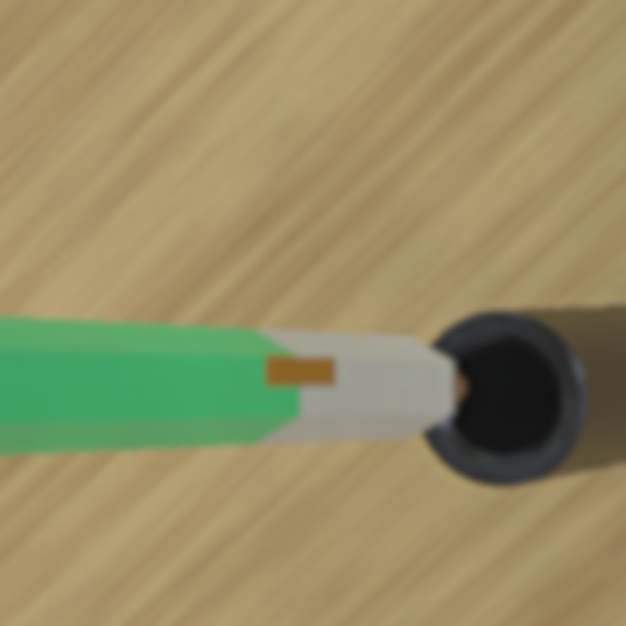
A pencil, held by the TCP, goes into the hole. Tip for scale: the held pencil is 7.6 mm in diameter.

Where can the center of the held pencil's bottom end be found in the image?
[463, 387]
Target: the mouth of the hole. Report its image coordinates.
[497, 398]
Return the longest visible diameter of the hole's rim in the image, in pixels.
117 px
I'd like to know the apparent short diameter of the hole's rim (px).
111 px
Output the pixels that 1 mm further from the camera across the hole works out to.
12.1
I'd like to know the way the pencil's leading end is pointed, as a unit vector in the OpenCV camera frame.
[0.49, 0.06, 0.87]
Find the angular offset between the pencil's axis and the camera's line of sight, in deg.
17°
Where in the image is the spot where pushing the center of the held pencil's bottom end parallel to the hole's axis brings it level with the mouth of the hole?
[490, 384]
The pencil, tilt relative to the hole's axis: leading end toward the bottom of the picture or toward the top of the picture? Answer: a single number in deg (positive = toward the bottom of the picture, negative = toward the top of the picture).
2
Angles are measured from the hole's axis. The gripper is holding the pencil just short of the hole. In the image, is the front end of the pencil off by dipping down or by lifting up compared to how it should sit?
down
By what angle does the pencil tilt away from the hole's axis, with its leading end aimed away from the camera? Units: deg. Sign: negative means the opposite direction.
1
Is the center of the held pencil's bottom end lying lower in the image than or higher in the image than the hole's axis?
Higher
